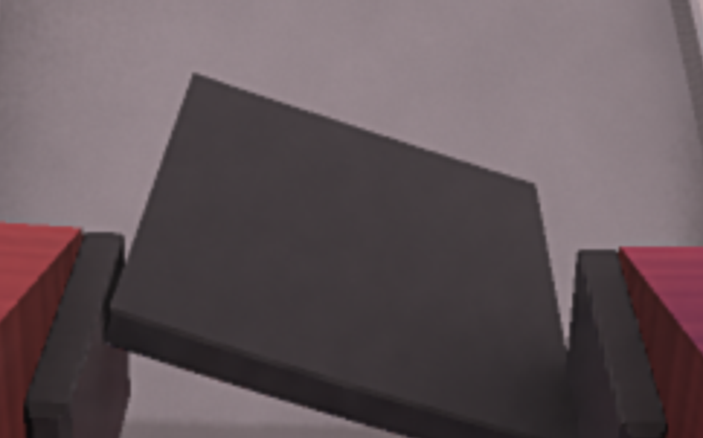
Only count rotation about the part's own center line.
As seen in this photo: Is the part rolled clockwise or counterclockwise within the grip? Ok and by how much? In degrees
Clockwise, 17 degrees
